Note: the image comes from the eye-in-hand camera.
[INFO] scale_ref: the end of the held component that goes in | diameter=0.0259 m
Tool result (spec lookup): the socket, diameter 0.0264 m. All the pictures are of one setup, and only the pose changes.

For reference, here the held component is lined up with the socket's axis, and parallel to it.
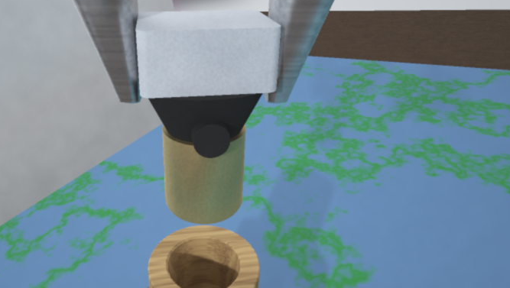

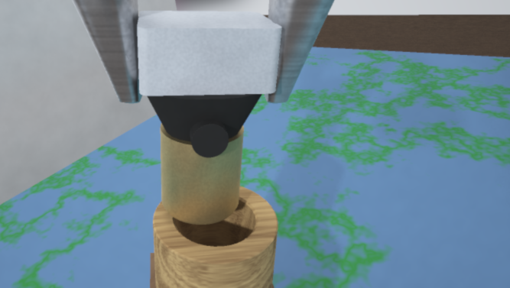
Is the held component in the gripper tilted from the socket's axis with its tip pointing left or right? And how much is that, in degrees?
1° left
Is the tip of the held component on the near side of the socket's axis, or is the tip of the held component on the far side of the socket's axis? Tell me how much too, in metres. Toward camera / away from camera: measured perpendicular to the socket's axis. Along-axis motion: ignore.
0.0051 m to the far side
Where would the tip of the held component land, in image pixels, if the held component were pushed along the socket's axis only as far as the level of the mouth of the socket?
[200, 205]
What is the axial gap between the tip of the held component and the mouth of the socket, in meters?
0.0023

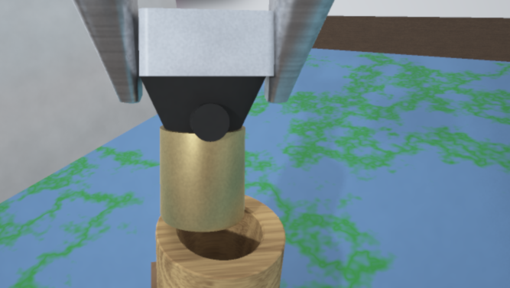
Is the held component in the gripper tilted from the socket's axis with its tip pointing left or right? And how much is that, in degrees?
2° right
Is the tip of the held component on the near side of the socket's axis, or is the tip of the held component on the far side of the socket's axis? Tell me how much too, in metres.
0.0005 m to the near side
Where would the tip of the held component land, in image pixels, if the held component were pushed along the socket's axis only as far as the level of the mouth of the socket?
[202, 227]
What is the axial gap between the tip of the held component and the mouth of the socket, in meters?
0.0045

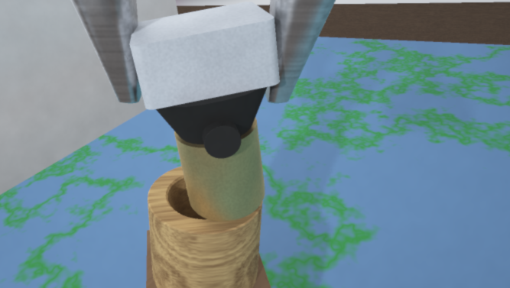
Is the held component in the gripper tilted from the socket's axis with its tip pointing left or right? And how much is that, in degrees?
9° right
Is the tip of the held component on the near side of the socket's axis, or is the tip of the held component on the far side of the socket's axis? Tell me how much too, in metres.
0.0042 m to the near side
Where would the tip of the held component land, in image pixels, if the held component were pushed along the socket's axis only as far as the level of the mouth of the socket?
[227, 201]
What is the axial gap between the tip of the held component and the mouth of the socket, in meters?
0.0022
